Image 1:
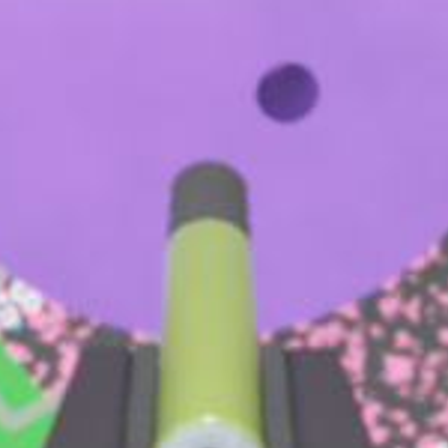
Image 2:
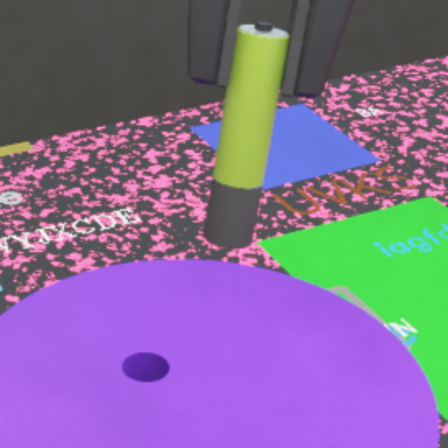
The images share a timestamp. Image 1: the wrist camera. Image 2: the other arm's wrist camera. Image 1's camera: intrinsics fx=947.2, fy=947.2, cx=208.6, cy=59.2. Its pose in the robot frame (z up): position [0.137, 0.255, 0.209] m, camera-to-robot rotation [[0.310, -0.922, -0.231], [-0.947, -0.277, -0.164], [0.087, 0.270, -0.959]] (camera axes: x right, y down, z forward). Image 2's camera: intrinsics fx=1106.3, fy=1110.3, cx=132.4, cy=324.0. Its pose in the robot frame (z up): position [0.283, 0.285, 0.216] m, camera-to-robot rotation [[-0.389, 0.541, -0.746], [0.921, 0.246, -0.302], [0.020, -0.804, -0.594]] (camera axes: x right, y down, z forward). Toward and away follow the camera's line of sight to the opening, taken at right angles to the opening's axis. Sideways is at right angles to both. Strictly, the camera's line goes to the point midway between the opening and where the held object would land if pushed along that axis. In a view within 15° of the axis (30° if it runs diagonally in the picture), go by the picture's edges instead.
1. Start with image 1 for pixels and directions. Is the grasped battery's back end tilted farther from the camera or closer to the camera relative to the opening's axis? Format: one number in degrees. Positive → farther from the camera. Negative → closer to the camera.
9
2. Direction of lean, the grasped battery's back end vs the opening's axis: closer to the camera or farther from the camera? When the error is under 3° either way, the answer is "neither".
Farther
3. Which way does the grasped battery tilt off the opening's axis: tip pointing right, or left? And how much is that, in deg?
Right, 8°
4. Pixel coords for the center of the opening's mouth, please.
x=287, y=93
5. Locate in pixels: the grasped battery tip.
x=209, y=191
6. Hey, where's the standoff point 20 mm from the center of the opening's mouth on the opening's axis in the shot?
x=310, y=133
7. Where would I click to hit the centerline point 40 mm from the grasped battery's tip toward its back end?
x=209, y=427
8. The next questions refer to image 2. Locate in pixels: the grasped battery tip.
x=227, y=240
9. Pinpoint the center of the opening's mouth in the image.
x=145, y=367
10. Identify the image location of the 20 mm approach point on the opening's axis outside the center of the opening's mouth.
x=148, y=294
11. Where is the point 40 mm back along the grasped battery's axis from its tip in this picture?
x=259, y=51
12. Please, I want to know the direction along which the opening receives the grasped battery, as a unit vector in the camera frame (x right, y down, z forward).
[-0.02, 0.80, 0.59]
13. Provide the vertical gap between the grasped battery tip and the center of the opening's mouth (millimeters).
33.3 mm
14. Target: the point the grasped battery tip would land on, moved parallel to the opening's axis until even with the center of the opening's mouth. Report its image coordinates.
x=217, y=364
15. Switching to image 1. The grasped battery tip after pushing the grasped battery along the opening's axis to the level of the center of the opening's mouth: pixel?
x=191, y=111
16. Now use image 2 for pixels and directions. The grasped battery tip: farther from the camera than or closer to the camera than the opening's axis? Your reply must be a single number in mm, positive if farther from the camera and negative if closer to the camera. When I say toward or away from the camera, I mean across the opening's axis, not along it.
2.6
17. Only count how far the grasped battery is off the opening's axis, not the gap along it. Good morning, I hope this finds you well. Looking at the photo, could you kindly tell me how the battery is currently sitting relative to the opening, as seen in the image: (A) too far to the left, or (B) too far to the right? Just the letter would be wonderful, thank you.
B
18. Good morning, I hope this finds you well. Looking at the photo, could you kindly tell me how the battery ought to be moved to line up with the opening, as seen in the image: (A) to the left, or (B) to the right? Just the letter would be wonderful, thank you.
A
